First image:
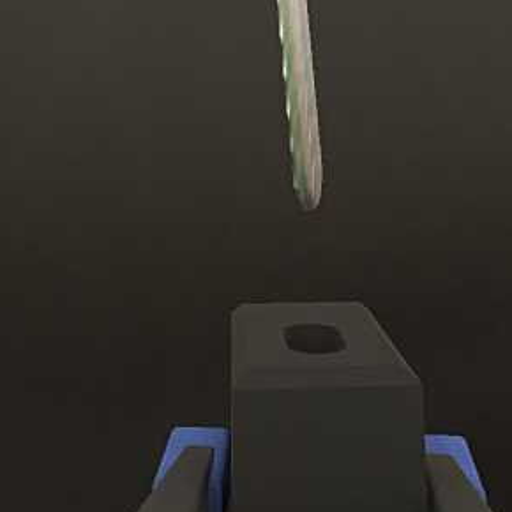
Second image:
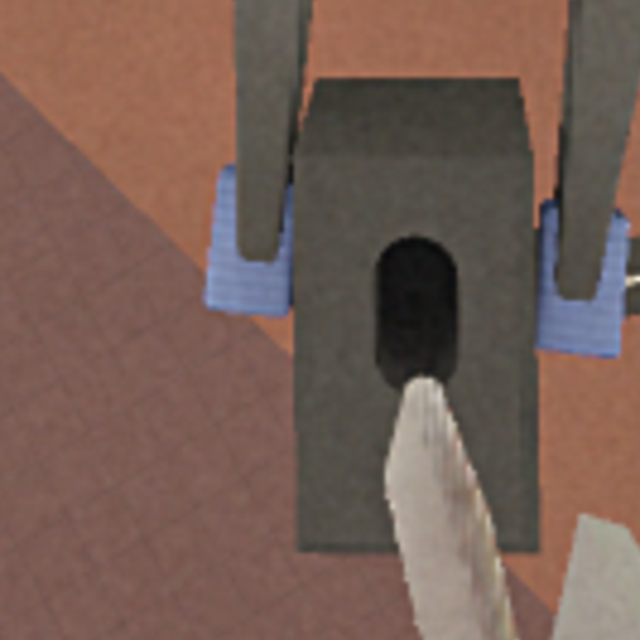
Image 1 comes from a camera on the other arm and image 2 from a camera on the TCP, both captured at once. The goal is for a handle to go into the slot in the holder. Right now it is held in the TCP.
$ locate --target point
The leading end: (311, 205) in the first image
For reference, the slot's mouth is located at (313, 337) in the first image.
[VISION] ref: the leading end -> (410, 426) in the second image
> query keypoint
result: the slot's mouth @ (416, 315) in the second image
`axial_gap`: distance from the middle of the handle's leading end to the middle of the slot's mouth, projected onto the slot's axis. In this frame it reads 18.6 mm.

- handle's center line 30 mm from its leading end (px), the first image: (293, 15)
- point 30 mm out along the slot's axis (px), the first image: (310, 131)
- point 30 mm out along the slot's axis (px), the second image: (411, 426)
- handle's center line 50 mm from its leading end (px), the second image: (463, 602)
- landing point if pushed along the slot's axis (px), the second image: (412, 358)
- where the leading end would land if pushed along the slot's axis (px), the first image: (313, 330)
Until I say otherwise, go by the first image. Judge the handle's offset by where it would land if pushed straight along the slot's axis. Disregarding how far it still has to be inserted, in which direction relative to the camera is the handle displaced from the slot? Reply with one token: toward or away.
away
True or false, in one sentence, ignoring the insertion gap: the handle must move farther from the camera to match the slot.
False, it must not move farther from the camera.
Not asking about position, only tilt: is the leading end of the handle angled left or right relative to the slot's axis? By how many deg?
right, 4.4 deg
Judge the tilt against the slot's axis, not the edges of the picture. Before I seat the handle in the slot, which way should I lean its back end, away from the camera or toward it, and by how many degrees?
Away from the camera, by 7.7 degrees.
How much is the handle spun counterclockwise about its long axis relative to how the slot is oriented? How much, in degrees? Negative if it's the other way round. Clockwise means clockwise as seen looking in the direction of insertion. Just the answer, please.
-15.9
